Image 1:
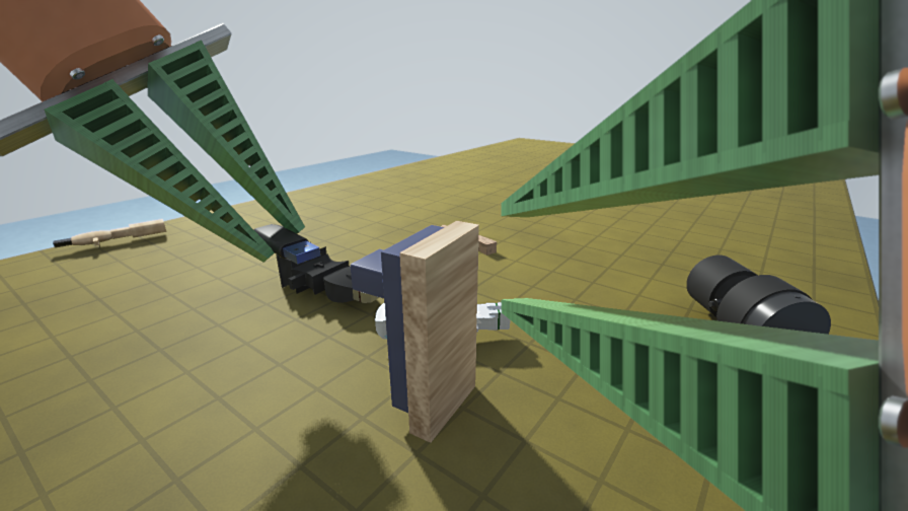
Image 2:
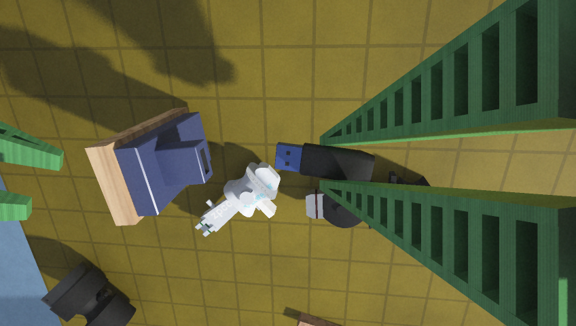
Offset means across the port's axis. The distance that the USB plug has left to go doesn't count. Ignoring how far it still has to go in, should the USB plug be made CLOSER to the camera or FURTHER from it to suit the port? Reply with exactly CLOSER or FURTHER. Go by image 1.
CLOSER
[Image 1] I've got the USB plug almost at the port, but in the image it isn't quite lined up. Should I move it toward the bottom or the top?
top
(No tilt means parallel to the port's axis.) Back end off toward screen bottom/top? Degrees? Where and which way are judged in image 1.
Toward screen top, 8°
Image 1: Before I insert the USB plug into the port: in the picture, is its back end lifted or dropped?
Lifted
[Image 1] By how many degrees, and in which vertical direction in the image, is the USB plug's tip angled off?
8° down
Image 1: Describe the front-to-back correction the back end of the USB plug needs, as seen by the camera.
Leaning toward the camera
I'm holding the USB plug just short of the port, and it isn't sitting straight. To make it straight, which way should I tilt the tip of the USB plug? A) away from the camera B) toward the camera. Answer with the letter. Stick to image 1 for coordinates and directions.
A
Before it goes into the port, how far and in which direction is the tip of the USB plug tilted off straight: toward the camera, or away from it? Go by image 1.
11° toward the camera
